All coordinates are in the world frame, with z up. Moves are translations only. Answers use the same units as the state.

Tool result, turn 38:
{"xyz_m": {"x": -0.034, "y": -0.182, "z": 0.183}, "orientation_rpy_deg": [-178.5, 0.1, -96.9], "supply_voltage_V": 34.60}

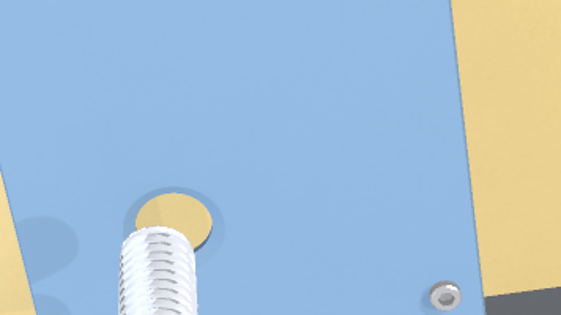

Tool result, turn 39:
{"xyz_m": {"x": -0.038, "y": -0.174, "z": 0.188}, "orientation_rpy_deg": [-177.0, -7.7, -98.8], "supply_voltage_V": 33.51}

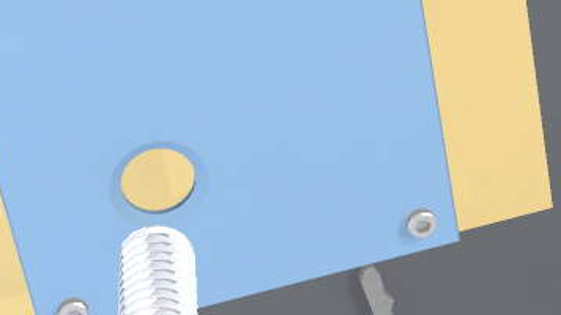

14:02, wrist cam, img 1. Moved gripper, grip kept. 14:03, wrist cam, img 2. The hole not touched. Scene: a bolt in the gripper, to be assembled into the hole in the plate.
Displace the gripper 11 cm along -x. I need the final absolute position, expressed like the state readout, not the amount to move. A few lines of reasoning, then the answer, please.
Now at {"x": -0.038, "y": -0.174, "z": 0.188}
Move by {"x": -0.110, "y": 0.000, "z": 0.000}
x: -0.038 - 0.110 = -0.148
y: -0.174 + 0.000 = -0.174
z: 0.188 + 0.000 = 0.188
Answer: {"x": -0.148, "y": -0.174, "z": 0.188}
